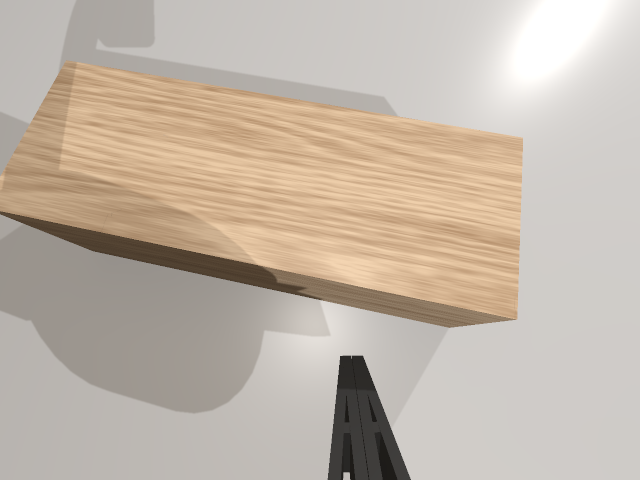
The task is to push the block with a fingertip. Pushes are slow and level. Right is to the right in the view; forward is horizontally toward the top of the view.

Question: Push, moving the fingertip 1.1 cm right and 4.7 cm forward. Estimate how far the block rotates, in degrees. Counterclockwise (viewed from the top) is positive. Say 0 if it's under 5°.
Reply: 15
